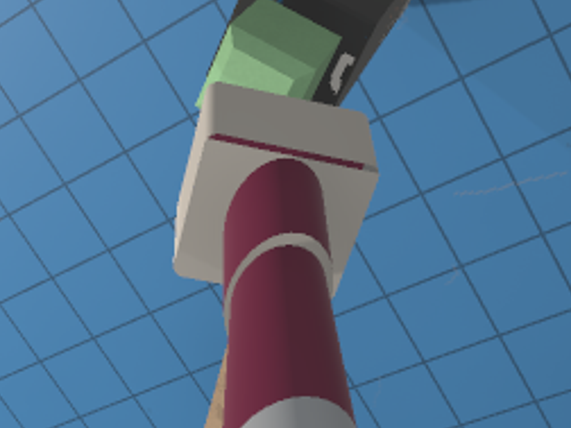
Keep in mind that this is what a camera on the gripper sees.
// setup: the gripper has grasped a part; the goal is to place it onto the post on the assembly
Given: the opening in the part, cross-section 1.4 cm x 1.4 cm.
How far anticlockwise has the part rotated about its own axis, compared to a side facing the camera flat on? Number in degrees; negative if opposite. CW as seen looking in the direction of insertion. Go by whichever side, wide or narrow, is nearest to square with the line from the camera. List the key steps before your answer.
Across its leading end, its midline runs from (190, 150) to (346, 181)
Square to the camera, that would run from (189, 171) to (350, 160)
So it's rolled about 18° clockwise
Answer: -18

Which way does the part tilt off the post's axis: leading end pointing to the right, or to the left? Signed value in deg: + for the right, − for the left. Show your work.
Leading end at (269, 166)
30 mm back along its center line: (280, 336)
If it were straight, that would be at (181, 287)
The difference has a component of 94.1 px to the right
At about 10.44 px/mm, that's 94.1 / 10.44 = 9.0 mm
Its back end leans asin(9.0 / 30) = 17° that way, so its leading end points to the left
Answer: -17

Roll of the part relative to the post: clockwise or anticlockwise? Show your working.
Across its leading end, its midline runs from (190, 150) to (346, 181)
Matched to the post, that would run from (194, 140) to (342, 191)
So it's rolled about 9° anticlockwise
Answer: Anticlockwise

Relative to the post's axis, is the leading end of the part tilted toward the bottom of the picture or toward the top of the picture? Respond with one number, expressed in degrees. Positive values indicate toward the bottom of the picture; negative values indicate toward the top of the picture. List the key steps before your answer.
Leading end at (269, 166)
30 mm back along its center line: (280, 336)
If it were straight, that would be at (181, 287)
The difference has a component of 44.0 px toward the bottom of the picture
At about 9.35 px/mm, that's 44.0 / 9.35 = 4.7 mm
Its back end leans asin(4.7 / 30) = 9° that way, so its leading end points toward the top of the picture
Answer: -9

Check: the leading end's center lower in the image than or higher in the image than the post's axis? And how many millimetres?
Higher, 1.7 mm
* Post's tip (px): (250, 92)
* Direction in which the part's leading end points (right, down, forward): [-0.01, -0.64, 0.77]
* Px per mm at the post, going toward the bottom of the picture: 6.9
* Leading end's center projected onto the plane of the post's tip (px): (326, 88)
